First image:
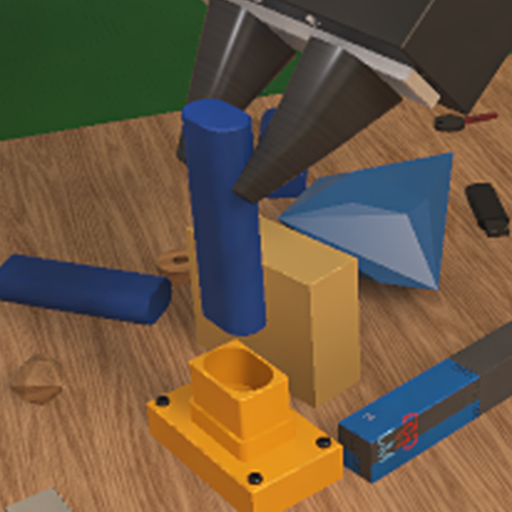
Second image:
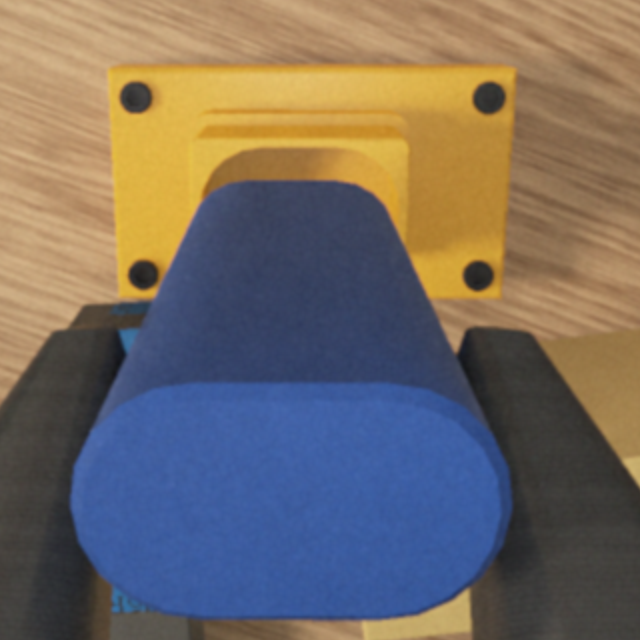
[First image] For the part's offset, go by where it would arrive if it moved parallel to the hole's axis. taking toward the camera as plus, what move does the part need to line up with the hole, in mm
-1.3 mm
